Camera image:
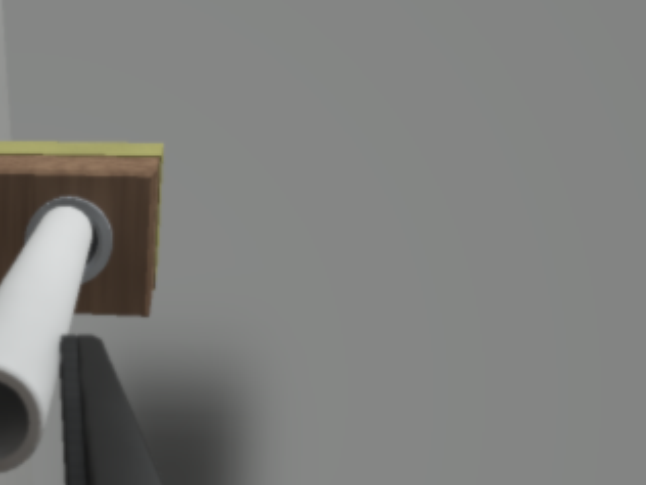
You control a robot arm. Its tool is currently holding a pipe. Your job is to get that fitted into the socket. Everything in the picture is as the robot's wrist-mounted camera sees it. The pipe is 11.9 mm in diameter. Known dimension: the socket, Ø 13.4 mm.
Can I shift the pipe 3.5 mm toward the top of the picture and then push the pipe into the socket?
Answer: No. That move goes the wrong way. Tilt the pipe's back end 2.8° to the left, pivoting on its leading end. Move the pipe 3.5 mm toward the bottom of the picture. Then slide it straight in.
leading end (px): (64,233)
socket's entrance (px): (68,242)
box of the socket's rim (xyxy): [39, 213, 97, 271]
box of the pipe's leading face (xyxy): [38, 206, 91, 260]
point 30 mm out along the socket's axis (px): (51,270)
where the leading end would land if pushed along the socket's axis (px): (68,227)
